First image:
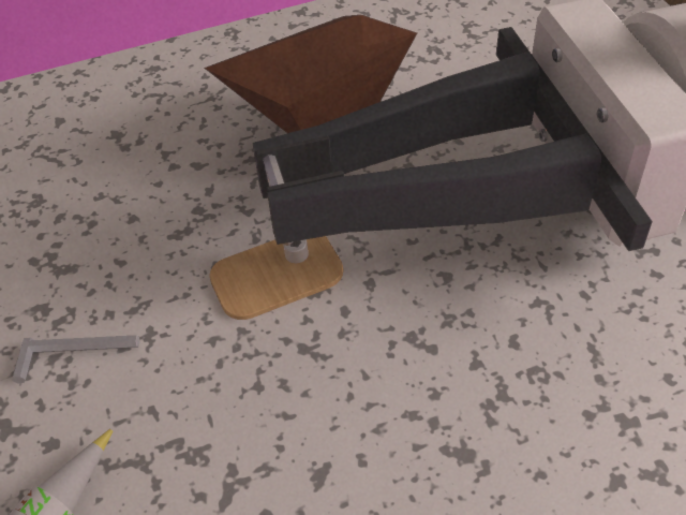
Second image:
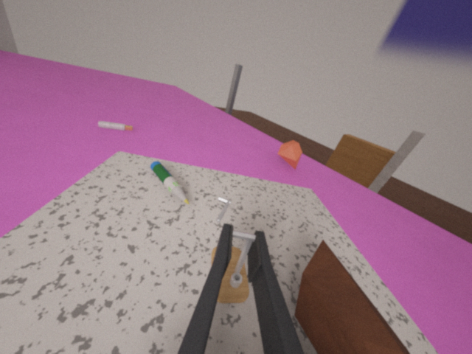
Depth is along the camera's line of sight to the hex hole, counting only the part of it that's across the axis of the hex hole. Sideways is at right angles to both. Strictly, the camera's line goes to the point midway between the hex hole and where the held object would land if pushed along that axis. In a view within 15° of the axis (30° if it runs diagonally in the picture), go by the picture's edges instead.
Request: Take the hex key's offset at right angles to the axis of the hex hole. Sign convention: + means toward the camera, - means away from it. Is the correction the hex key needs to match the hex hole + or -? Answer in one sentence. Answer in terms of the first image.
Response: The correction is -.
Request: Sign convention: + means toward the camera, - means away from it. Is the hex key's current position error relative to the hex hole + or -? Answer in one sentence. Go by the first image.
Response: The error is +.
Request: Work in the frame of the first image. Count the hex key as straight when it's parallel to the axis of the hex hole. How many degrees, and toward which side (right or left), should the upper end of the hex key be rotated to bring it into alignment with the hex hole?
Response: 2° to the right
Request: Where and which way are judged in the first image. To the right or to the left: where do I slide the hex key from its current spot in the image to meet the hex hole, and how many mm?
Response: To the right, 2.8 mm
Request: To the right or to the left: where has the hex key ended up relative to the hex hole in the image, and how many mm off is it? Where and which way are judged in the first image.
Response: To the left, 2.8 mm
